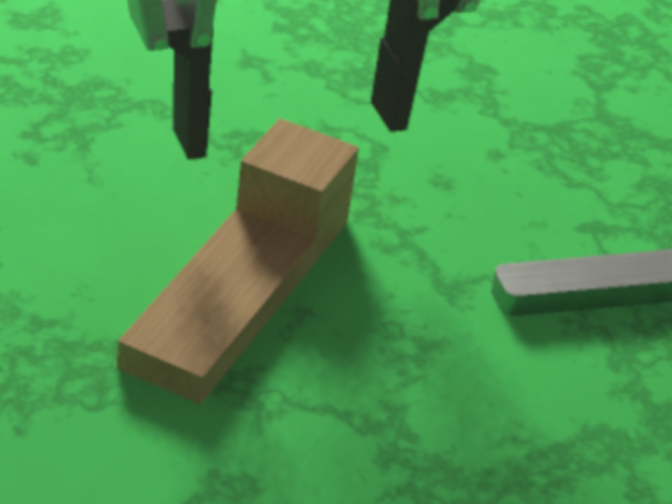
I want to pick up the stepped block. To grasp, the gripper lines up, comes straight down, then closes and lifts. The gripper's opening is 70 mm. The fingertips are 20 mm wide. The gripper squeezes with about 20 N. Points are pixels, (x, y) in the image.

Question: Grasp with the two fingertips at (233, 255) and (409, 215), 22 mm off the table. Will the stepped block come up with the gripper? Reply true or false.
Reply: false
